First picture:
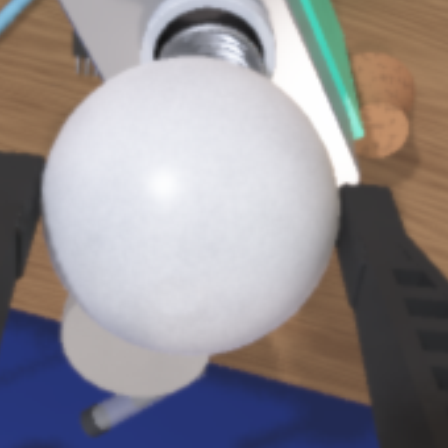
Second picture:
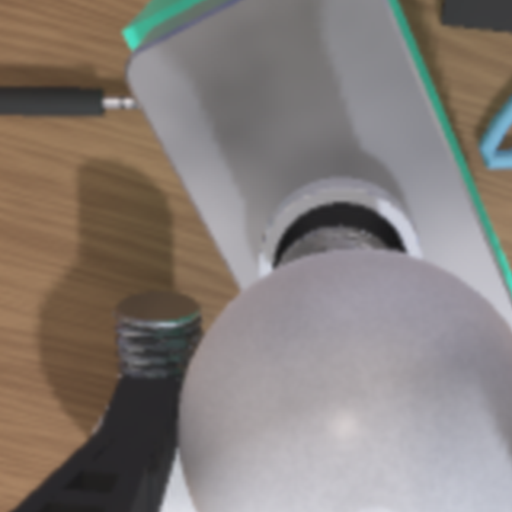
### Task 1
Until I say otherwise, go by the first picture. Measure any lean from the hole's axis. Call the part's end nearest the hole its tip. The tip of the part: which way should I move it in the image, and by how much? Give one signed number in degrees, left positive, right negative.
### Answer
1.9°

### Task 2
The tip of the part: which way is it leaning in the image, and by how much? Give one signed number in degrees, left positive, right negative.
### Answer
-1.9°

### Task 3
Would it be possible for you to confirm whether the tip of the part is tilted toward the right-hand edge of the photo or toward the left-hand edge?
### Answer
It is tilted toward the right-hand edge.
